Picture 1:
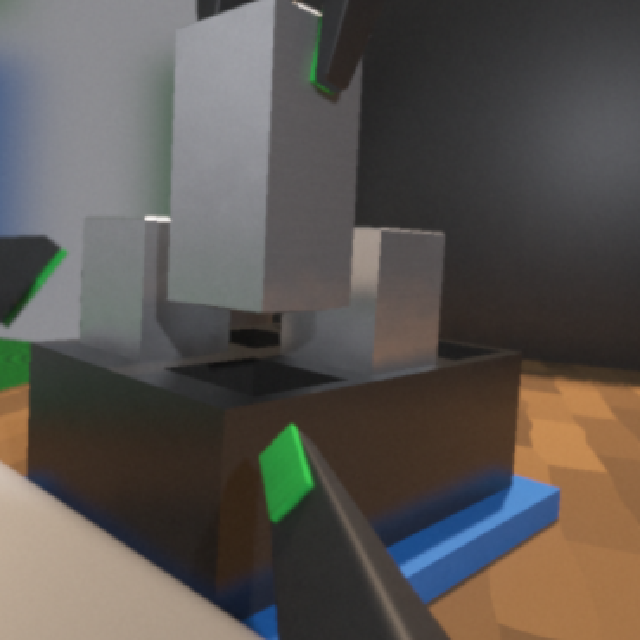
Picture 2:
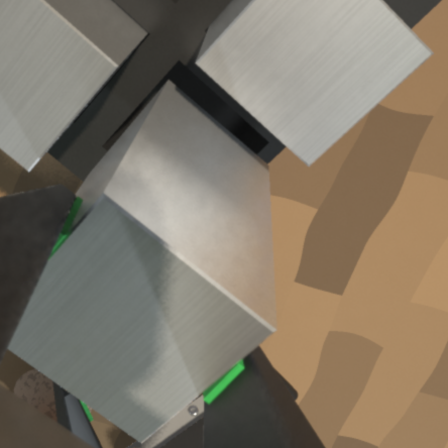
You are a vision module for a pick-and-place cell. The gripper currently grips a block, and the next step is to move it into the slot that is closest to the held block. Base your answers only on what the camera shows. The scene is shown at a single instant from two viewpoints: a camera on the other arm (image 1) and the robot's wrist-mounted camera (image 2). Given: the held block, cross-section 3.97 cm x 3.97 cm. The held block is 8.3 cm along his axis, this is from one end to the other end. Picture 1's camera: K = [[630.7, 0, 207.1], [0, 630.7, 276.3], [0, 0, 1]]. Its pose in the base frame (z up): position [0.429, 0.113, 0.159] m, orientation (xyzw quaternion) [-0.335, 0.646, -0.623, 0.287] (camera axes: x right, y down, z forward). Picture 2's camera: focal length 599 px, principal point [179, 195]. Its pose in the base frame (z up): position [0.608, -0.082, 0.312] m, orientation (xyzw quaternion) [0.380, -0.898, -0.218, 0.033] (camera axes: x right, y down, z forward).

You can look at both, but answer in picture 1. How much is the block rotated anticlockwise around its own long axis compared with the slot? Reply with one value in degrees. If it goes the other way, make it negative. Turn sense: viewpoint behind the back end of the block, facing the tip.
1.6

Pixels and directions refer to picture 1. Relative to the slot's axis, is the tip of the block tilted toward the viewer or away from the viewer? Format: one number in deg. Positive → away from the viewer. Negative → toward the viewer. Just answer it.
-0.6

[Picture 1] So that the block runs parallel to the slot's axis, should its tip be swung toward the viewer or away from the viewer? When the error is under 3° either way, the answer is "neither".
neither
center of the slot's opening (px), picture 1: [254, 374]
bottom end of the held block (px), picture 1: [258, 305]
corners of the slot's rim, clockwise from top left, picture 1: [161, 368], [254, 356], [348, 379], [254, 397]
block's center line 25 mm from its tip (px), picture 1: [261, 223]
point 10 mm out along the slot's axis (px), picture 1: [255, 342]
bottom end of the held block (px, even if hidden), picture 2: [177, 168]
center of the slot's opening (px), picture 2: [184, 144]
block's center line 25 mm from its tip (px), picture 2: [166, 201]
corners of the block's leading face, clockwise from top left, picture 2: [169, 81], [266, 164], [185, 245], [92, 172]
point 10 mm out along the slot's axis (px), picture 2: [181, 154]
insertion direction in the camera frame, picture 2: [0.11, -0.42, 0.90]
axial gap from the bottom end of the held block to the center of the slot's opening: 21.5 mm
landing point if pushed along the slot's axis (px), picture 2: [184, 145]
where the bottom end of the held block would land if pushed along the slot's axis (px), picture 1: [254, 374]

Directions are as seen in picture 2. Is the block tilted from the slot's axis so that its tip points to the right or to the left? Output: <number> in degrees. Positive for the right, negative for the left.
0.8

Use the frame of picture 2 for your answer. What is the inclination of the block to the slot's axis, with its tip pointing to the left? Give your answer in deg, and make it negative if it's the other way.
-0.8
